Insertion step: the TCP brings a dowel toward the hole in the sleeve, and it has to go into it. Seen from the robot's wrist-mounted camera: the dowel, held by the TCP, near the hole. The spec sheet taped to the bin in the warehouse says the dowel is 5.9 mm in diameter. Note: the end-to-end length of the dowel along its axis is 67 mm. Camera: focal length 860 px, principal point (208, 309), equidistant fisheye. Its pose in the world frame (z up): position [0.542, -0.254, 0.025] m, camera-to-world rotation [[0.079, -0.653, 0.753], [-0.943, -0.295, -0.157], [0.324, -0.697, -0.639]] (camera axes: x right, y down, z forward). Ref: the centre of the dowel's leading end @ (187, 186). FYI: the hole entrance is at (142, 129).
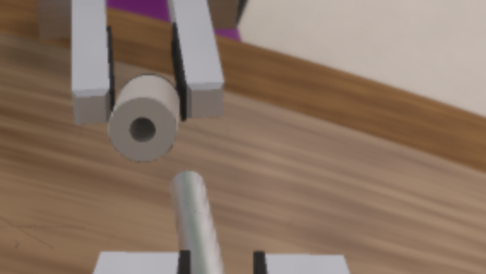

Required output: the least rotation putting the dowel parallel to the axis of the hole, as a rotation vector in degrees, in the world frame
[-2, 3, -6]

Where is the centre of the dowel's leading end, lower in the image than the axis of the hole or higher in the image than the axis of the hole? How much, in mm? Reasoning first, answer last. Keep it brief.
Leading end at (187, 186), hole at (142, 129)
Gap along the axis ≈ 65.7 mm
Pushed straight in, it lands at (191, 100)
Its miss has a component of 28.8 px up in the image
Scale that way ≈ 3.98 px/mm
Offset = 28.8 / 3.98 = 7.2 mm
Answer: Higher, 7.2 mm

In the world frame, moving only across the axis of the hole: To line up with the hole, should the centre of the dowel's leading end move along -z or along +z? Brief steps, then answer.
Move right ≈ -12.0 mm, along [0.09, -0.94, 0.32]
Move down in the image ≈ 7.2 mm, along [-0.24, -0.33, -0.91]
z: -12.0 × 0.32 + 7.2 × -0.91 = -10.4 mm
Answer: -z

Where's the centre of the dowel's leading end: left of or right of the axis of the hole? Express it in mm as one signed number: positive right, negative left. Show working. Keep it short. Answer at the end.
Leading end at (187, 186), hole at (142, 129)
Gap along the axis ≈ 65.7 mm
Pushed straight in, it lands at (191, 100)
Its miss has a component of 49.7 px right
Scale that way ≈ 4.13 px/mm
Offset = 49.7 / 4.13 = 12.0 mm
Answer: 12.0

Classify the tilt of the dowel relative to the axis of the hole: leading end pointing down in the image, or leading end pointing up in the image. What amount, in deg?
Up, 5°

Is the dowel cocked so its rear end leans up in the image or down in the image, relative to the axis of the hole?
Down

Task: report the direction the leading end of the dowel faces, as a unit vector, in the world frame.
[0.97, 0.11, -0.21]

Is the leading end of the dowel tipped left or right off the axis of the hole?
Left
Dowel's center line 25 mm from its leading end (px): (200, 256)
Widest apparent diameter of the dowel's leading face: 35 px
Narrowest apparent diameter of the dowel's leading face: 32 px
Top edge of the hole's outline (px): (142, 117)
